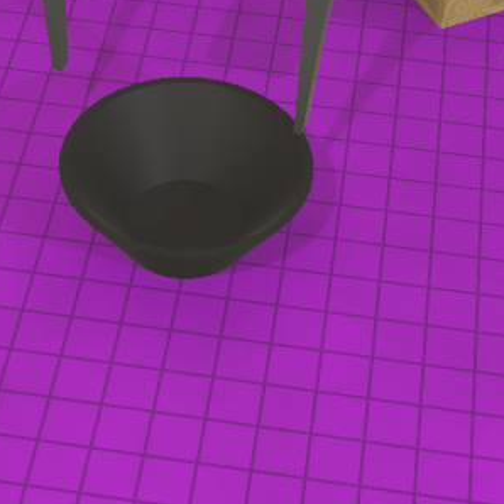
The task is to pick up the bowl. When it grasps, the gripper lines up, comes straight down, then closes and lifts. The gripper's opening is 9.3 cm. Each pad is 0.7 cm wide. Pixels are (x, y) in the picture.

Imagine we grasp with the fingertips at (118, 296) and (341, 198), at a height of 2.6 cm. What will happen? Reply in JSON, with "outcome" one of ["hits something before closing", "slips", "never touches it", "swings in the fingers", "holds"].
{"outcome": "slips"}
